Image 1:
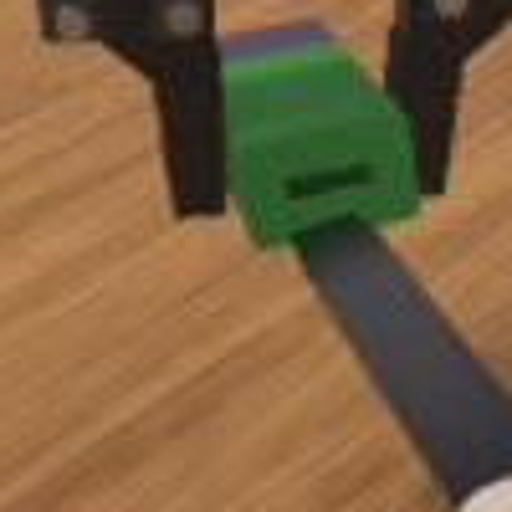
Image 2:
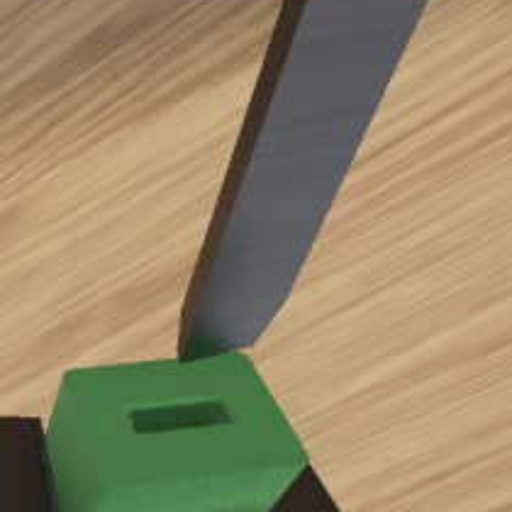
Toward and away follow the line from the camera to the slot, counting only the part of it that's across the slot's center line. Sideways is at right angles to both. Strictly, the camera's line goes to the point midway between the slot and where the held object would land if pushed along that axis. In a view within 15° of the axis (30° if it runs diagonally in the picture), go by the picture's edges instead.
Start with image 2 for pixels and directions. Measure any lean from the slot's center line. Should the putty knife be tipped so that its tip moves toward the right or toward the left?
Its tip should move toward the left.
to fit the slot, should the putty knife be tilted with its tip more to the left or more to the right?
left
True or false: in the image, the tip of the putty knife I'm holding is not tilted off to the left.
True
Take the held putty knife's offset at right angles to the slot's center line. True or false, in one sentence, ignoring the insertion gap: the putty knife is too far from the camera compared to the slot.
True, it is too far from the camera.
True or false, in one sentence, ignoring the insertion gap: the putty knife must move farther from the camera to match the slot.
False, it must not move farther from the camera.
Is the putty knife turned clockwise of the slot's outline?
No.
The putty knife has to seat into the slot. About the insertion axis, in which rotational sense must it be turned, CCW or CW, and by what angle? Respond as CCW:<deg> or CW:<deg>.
CW:6
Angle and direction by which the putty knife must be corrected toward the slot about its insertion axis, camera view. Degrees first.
6° clockwise
